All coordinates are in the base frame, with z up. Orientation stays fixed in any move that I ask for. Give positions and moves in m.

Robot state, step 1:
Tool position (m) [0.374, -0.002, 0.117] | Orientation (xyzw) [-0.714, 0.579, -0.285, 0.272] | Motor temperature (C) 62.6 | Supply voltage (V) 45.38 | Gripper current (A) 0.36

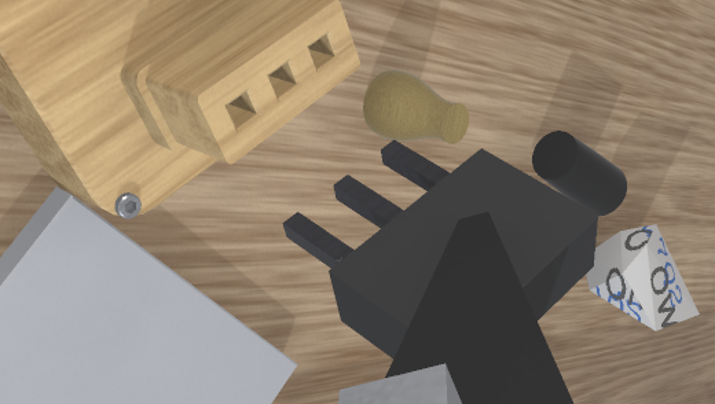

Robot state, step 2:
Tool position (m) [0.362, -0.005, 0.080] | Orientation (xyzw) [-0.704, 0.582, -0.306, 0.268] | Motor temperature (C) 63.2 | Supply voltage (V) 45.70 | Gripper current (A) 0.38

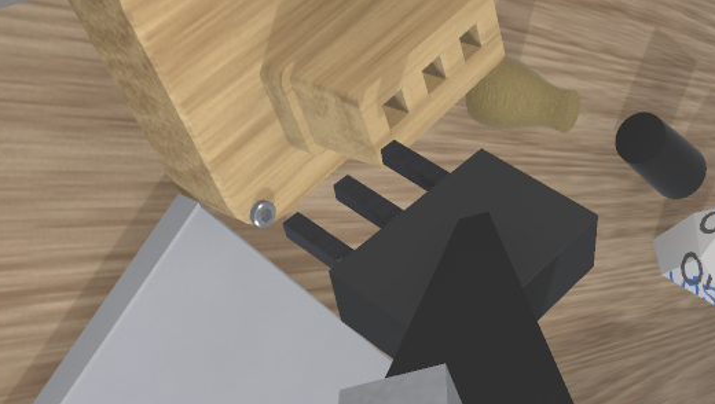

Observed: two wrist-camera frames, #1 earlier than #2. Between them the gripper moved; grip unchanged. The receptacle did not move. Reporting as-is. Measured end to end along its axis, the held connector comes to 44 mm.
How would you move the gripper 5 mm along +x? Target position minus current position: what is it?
[0.005, 0.000, 0.000]
